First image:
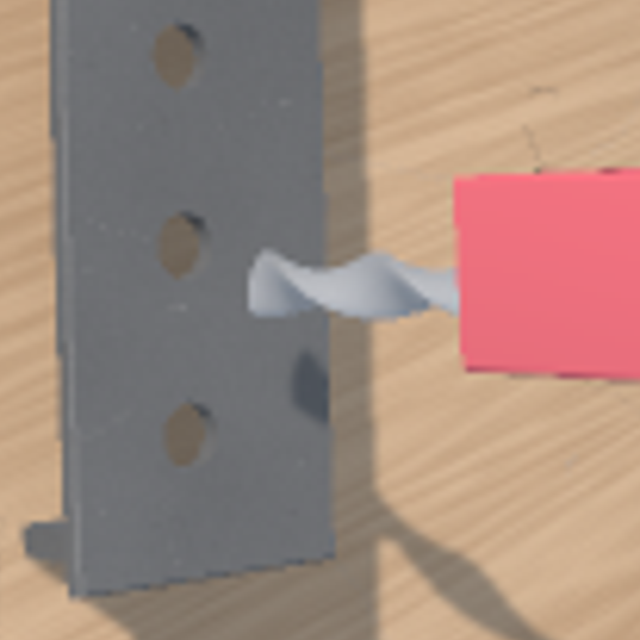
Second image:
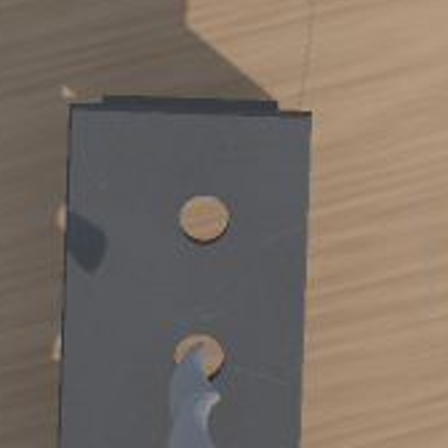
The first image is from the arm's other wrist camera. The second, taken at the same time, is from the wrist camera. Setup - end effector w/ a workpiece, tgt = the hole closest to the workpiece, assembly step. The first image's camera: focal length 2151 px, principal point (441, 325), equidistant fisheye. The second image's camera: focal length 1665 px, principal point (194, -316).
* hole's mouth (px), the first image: (184, 246)
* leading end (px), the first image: (260, 283)
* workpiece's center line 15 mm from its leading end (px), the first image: (374, 285)
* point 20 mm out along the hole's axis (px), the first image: (327, 244)
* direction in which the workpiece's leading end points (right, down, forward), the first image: [-0.69, -0.02, 0.73]
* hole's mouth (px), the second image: (199, 359)
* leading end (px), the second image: (194, 365)
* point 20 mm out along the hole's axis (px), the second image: (199, 432)
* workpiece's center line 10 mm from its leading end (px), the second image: (194, 402)
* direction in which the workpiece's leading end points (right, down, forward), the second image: [0.00, 0.00, 1.00]
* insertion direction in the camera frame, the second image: [0.00, 0.00, 1.00]
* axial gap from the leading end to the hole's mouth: 0.0100 m
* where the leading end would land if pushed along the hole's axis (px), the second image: (194, 332)
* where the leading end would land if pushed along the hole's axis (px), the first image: (191, 283)

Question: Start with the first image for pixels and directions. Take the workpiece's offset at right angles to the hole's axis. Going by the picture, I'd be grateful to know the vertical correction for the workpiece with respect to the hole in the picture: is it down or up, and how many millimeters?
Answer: Up, 3.3 mm

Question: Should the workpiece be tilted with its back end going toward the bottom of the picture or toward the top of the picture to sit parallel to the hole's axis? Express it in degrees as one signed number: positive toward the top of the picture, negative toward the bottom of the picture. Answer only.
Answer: 0

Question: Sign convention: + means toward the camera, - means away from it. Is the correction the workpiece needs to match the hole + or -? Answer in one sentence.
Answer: The correction is +.

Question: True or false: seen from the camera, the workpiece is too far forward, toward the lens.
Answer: False
